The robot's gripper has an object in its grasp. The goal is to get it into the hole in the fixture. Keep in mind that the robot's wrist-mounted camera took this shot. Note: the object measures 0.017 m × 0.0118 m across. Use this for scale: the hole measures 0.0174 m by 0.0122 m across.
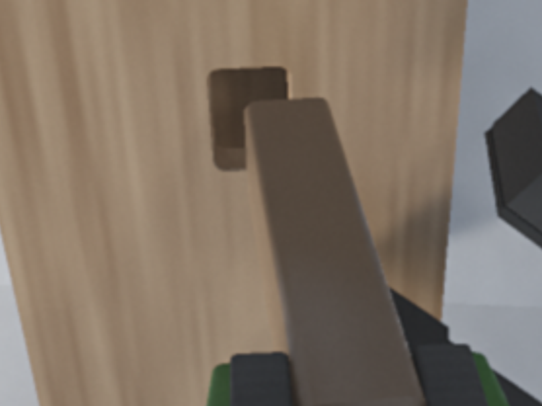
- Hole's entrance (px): [251, 120]
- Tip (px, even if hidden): [286, 149]
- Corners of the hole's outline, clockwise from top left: [207, 70], [289, 66], [291, 167], [215, 170]
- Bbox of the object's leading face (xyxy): [252, 100, 319, 194]
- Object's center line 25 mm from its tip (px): [310, 249]
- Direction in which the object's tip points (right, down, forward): [-0.12, -0.59, 0.80]
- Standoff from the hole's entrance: 13.1 mm
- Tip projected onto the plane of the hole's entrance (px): [282, 106]

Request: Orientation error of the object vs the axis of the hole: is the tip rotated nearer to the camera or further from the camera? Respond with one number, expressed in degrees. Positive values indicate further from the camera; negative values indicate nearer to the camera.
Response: 0

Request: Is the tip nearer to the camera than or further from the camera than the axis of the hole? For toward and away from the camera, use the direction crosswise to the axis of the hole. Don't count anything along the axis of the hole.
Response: Nearer

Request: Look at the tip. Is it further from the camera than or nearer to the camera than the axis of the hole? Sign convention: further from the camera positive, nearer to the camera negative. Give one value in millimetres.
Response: -2.0

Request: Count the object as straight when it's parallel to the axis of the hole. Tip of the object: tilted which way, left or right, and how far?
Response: 4° to the left

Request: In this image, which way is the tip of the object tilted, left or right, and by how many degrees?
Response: Left, 4 degrees

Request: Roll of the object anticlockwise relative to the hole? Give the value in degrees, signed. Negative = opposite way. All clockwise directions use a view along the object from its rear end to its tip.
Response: -1

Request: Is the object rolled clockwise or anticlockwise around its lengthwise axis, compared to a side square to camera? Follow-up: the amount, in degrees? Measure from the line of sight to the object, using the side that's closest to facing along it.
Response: 11° clockwise

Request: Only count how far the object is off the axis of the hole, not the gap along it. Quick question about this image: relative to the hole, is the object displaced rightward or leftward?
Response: It's displaced rightward.
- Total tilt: 4°
